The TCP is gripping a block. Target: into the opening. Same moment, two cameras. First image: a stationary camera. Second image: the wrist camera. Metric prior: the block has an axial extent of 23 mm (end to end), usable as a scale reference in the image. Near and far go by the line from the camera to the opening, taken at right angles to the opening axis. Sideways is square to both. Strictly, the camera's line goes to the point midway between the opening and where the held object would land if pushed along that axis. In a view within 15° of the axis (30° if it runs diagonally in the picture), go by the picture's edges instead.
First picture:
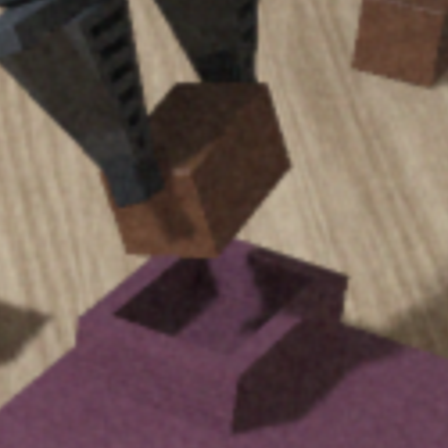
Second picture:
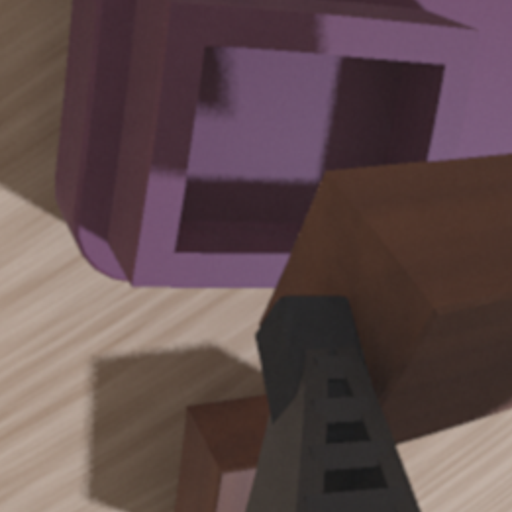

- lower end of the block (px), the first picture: (209, 212)
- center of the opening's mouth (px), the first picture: (214, 296)
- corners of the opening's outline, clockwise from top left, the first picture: (111, 315), (200, 240), (315, 278), (228, 357)
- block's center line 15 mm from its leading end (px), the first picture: (192, 157)
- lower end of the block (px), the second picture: (391, 235)
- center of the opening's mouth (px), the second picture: (316, 157)
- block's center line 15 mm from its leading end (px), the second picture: (454, 315)
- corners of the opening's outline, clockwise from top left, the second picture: (204, 45), (445, 64), (405, 254), (173, 253)
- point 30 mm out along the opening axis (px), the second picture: (417, 239)
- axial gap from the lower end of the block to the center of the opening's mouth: 22.0 mm
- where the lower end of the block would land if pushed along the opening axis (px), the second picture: (322, 176)
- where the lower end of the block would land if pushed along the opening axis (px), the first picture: (199, 296)

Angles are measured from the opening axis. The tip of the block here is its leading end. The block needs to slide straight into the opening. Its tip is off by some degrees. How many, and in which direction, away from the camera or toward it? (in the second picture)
19 degrees, toward the camera.

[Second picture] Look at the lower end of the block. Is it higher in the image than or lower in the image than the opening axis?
lower

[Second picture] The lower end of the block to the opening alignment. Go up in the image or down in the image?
up
